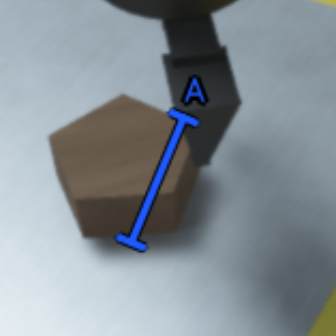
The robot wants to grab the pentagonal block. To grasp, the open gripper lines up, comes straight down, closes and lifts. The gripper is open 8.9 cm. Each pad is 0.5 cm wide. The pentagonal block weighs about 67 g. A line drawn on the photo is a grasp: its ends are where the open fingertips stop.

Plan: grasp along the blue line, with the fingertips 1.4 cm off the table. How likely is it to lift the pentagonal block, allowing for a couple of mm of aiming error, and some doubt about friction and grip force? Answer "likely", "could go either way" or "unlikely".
likely
